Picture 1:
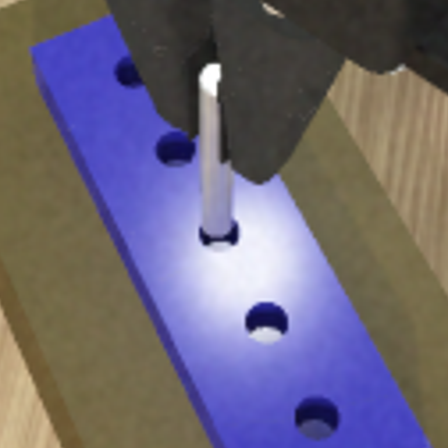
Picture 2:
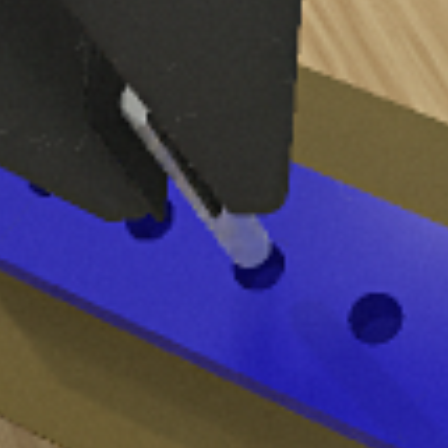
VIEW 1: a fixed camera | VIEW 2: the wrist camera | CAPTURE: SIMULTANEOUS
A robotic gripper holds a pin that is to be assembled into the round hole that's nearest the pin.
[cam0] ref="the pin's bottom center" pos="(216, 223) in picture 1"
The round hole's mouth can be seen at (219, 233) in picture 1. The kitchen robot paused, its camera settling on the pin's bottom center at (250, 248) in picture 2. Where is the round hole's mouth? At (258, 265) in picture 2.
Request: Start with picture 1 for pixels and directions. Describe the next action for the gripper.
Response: It's lined up and straight, so slide it straight in.
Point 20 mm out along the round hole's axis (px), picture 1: (217, 175)
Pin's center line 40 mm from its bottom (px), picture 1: (217, 92)
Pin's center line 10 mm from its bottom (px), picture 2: (231, 221)
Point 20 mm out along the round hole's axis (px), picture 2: (220, 207)
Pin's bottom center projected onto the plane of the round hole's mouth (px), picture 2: (258, 260)
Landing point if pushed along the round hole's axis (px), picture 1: (217, 236)
